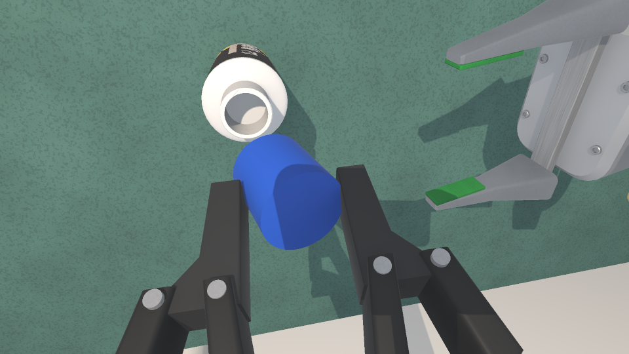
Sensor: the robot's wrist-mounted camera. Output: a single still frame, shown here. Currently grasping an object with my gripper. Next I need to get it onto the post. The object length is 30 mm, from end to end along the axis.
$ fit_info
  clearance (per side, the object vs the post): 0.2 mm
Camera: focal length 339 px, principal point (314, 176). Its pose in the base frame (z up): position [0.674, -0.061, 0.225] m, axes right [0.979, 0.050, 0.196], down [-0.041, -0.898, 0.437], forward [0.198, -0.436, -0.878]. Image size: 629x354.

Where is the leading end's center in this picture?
(270, 169)
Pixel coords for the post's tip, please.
(246, 114)
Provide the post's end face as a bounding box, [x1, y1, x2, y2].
[220, 89, 271, 138]
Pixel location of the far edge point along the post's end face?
(250, 138)
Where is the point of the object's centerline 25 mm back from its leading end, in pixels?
(298, 204)
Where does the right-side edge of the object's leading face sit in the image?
(304, 159)
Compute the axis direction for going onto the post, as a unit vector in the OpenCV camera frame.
[-0.20, -0.44, 0.88]
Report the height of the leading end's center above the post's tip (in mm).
42.1 mm
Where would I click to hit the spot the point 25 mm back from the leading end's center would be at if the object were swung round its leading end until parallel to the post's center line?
(276, 203)
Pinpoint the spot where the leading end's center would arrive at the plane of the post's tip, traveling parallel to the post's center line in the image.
(263, 132)
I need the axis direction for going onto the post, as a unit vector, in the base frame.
[0.00, 0.00, -1.00]
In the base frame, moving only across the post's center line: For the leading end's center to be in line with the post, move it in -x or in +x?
-x
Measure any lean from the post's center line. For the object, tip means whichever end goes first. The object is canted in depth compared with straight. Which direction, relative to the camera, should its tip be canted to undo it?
Away from the camera
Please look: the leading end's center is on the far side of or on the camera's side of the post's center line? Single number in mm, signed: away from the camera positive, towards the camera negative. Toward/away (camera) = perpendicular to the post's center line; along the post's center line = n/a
+9.4
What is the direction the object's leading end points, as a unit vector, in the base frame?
[-0.27, 0.06, -0.96]
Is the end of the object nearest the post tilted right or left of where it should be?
left
